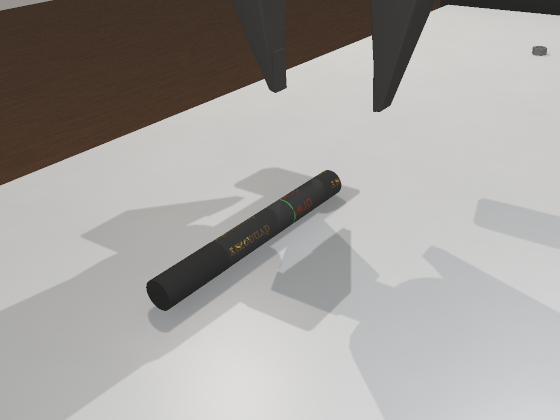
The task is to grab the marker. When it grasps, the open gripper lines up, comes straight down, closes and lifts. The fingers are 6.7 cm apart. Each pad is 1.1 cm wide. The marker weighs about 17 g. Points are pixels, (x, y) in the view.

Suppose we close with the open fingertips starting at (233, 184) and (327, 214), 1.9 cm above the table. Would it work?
No.
